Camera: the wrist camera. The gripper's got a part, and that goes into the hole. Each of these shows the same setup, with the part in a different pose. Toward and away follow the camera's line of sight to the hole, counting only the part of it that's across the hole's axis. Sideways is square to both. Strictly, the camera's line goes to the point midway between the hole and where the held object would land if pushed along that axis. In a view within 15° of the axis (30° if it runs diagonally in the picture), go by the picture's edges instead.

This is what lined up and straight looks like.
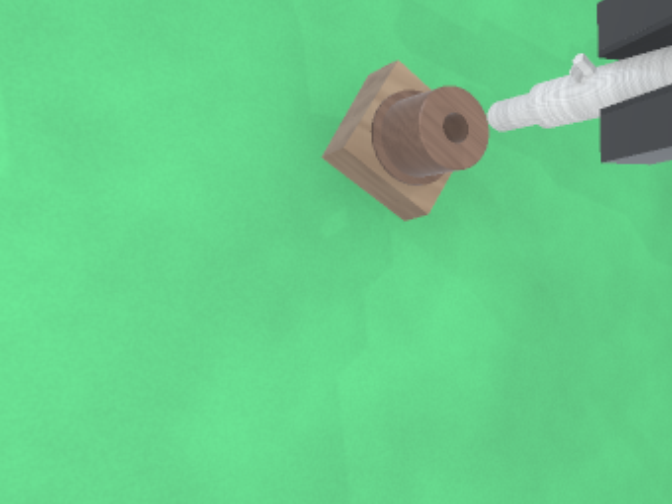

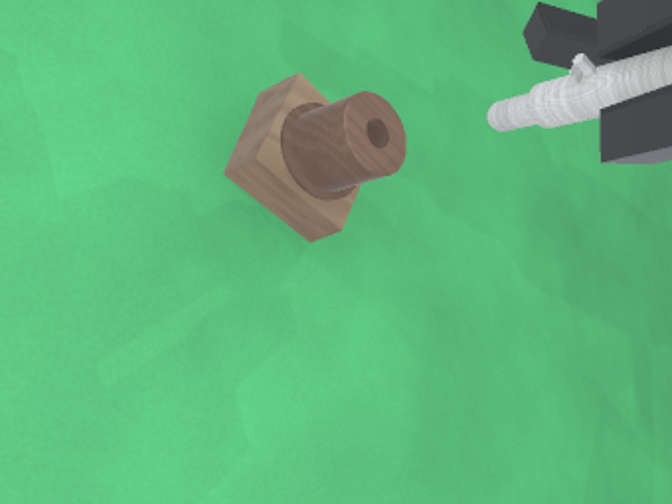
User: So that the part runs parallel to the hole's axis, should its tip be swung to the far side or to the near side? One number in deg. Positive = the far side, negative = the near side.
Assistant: -19

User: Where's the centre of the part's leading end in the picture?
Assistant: (495, 118)
